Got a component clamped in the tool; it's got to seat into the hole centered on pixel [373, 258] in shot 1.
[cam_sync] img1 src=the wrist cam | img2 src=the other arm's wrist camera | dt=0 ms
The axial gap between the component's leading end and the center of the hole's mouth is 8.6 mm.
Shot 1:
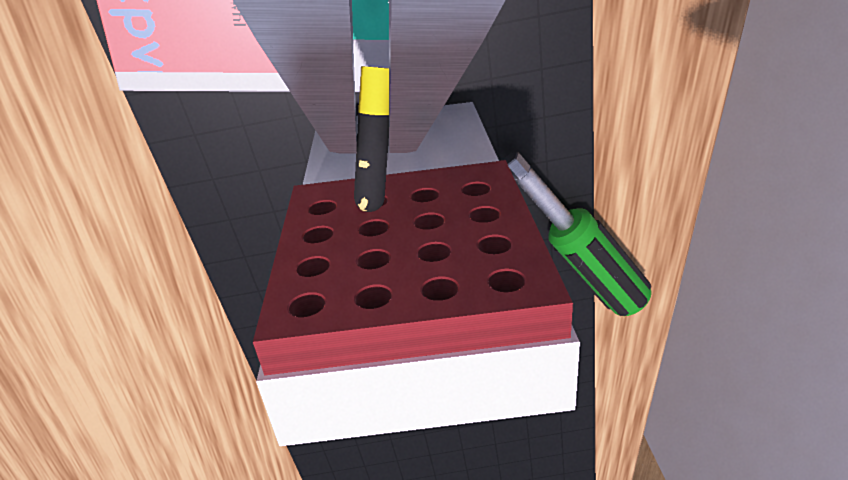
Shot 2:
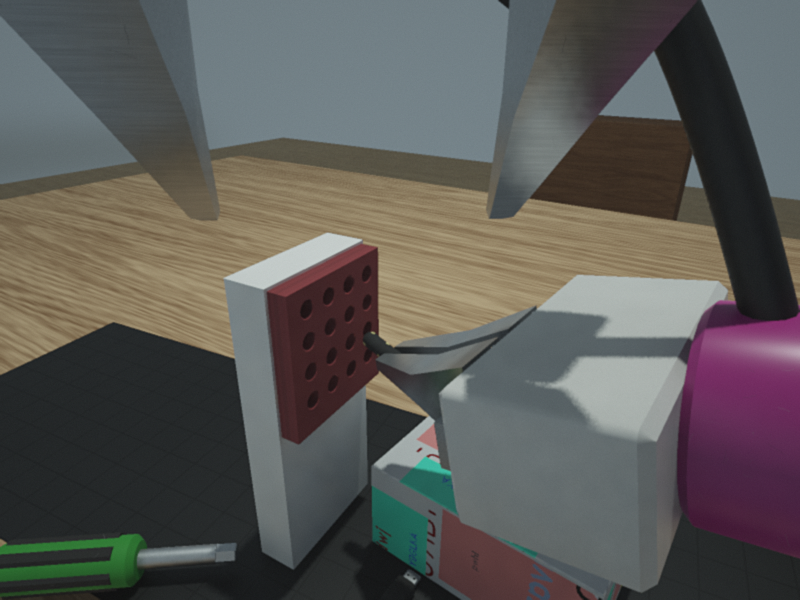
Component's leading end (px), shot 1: (368, 211)
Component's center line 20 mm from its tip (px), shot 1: (373, 133)
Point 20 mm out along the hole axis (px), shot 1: (361, 188)
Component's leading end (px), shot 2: (365, 335)
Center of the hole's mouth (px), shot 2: (349, 314)
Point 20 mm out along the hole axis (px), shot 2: (385, 324)
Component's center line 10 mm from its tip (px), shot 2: (380, 347)
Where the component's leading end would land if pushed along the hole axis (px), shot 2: (350, 331)
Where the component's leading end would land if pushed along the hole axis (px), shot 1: (373, 239)
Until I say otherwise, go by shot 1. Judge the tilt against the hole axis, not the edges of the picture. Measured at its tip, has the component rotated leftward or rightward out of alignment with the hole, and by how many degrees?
Leftward, 13°
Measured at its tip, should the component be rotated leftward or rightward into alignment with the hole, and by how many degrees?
Rightward, 13°
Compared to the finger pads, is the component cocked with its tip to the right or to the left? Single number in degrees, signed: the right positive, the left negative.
-5
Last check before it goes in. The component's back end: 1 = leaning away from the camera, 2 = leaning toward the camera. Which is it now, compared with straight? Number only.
1
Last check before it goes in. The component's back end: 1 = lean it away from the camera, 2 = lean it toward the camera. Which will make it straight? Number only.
2
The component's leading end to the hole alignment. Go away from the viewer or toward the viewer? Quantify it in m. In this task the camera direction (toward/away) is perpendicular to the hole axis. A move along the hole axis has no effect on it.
0.0094 m toward
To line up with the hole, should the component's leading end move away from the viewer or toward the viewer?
Toward
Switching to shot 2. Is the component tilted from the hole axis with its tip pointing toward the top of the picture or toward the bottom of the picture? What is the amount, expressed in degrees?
19° up
